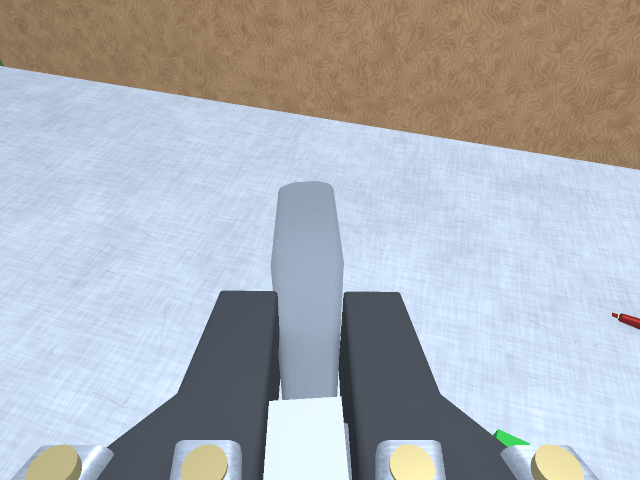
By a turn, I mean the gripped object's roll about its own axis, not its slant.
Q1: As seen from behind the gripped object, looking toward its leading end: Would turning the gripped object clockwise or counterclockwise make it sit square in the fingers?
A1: clockwise
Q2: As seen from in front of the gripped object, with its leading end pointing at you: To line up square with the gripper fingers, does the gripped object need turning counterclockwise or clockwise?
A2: counterclockwise
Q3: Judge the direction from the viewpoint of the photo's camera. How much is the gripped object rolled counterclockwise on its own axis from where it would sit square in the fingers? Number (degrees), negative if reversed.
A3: 4
